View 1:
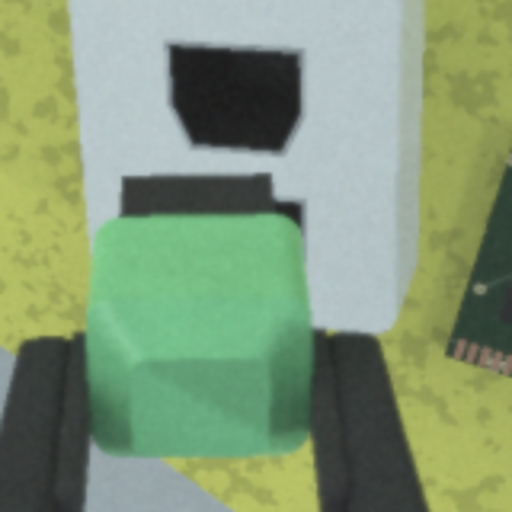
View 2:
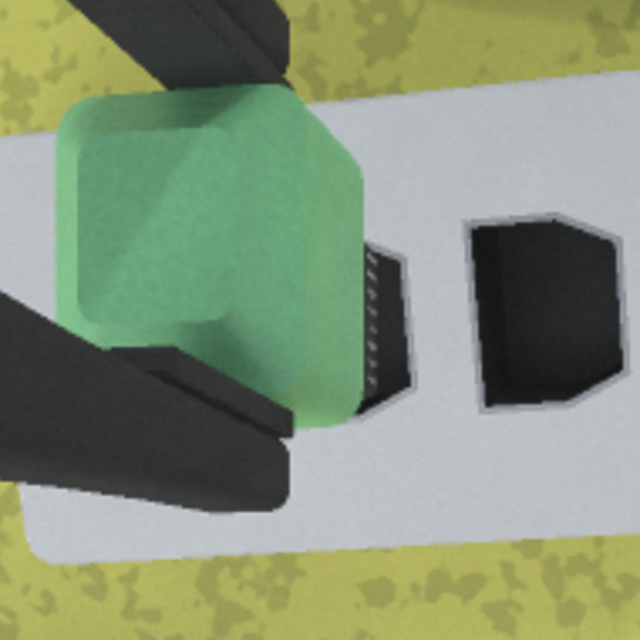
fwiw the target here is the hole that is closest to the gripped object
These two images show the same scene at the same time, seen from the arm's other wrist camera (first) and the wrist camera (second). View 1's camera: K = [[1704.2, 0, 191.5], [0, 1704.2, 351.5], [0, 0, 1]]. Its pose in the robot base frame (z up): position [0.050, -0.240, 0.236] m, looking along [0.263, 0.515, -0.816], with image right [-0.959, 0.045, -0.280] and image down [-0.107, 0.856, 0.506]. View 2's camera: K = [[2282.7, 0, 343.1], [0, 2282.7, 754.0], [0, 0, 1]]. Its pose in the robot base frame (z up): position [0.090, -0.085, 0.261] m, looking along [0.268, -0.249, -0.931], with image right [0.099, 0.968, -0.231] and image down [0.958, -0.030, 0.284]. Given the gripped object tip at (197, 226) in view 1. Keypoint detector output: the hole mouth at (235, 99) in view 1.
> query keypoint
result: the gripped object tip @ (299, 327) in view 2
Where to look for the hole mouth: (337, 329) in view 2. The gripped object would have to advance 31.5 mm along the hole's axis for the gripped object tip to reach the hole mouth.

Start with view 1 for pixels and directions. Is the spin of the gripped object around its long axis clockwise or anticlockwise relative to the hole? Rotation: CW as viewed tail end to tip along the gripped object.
Clockwise

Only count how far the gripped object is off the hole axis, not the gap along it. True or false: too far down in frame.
True

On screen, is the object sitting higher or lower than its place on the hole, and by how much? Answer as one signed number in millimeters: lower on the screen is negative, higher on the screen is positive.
-4 mm
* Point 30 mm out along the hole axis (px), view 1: (174, 189)
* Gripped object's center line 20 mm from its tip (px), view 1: (198, 304)
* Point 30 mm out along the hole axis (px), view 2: (264, 364)
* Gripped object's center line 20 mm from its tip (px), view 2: (238, 285)
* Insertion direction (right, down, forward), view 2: [0.23, -0.28, 0.93]
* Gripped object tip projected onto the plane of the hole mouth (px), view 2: (372, 294)
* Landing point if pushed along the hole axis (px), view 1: (258, 128)

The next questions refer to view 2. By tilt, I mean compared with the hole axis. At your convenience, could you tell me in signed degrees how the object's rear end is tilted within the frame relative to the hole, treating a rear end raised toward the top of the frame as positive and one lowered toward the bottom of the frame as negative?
+16°

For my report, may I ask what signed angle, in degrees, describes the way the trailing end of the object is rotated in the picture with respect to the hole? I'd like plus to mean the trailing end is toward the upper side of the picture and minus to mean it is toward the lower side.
+16°
